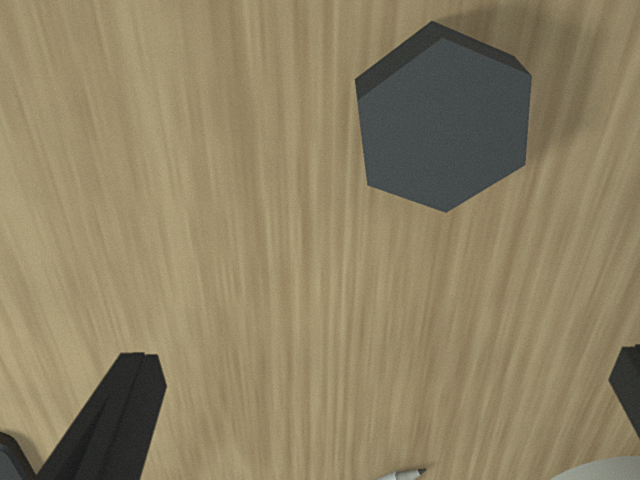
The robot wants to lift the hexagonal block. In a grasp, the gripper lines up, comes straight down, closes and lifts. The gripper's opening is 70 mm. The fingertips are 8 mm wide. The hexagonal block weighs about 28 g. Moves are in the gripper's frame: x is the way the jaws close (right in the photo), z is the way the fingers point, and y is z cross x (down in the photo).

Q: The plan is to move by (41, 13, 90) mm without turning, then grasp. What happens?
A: A finger hits the hexagonal block on the way in.
